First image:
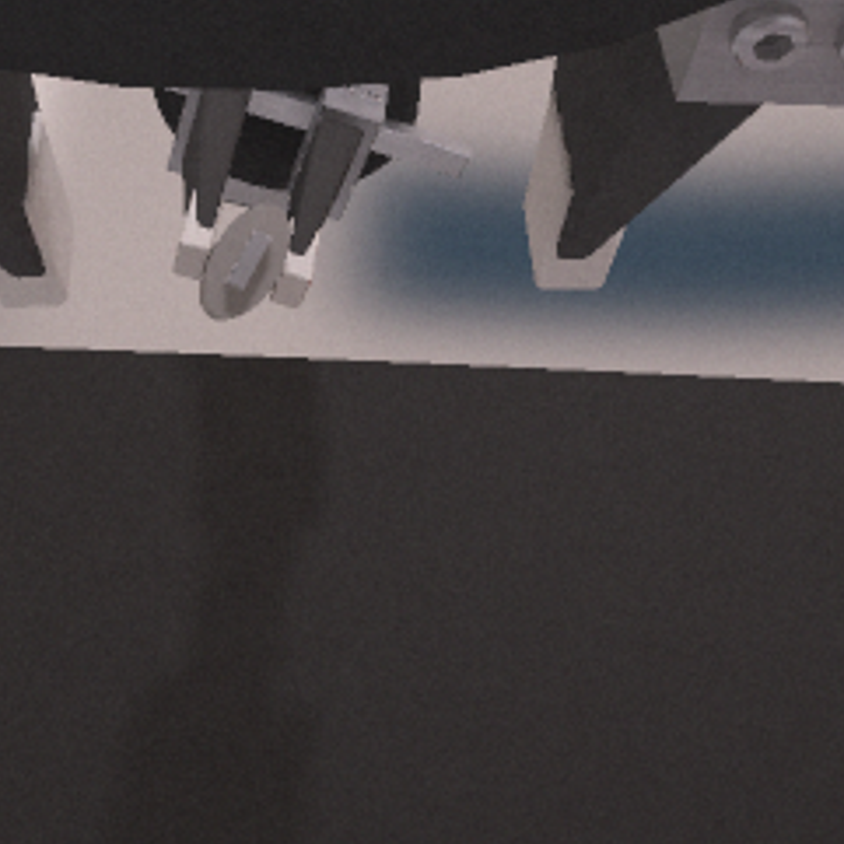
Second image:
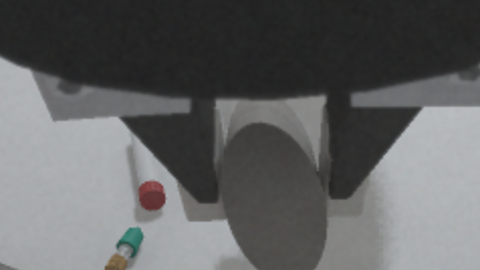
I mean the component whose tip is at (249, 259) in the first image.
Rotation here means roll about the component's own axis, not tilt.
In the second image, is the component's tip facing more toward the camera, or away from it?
Away
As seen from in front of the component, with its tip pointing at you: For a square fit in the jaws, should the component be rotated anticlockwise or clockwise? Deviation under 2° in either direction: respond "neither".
Anticlockwise
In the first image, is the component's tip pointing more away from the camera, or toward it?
Toward
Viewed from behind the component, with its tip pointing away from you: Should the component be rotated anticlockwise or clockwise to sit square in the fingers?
Clockwise
